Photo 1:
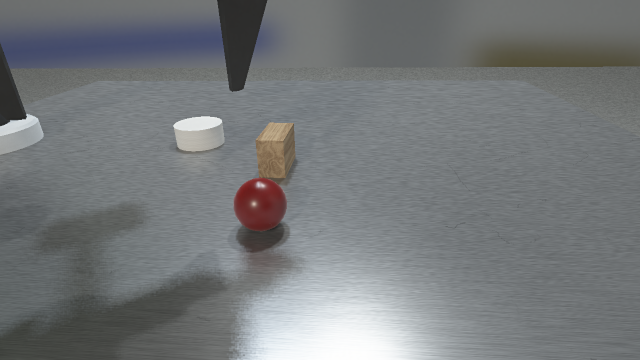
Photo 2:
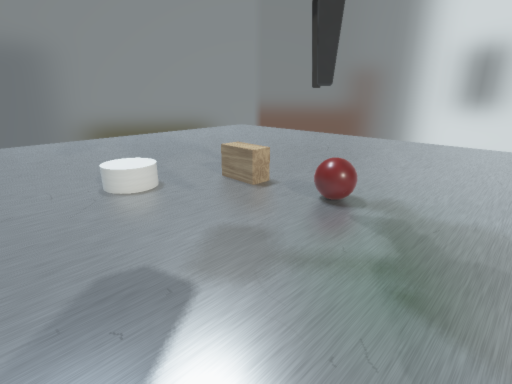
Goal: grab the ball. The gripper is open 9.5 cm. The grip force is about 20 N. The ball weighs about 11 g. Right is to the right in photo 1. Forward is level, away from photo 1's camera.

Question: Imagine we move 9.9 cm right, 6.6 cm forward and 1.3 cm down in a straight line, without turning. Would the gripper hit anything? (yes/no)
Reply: no
